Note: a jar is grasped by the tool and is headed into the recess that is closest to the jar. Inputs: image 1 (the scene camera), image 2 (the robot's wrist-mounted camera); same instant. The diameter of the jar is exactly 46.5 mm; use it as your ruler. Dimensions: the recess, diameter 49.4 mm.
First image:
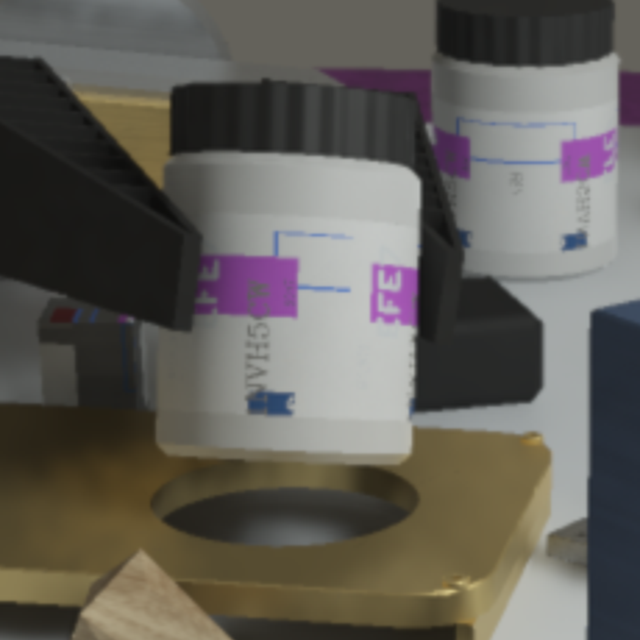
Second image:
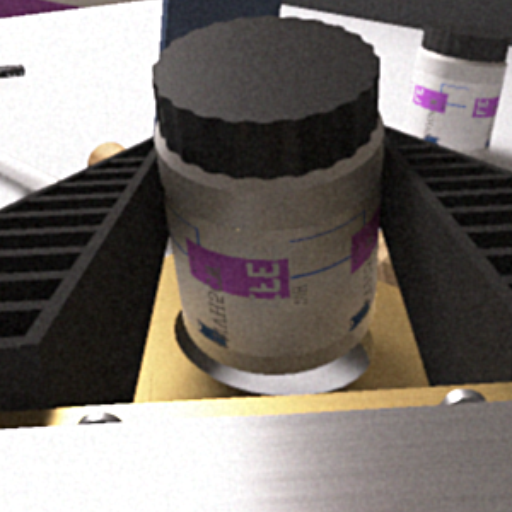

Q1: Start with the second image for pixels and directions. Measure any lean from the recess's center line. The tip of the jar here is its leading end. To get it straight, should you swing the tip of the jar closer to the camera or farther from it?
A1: closer
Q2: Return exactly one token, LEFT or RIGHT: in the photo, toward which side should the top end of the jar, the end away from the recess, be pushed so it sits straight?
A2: RIGHT
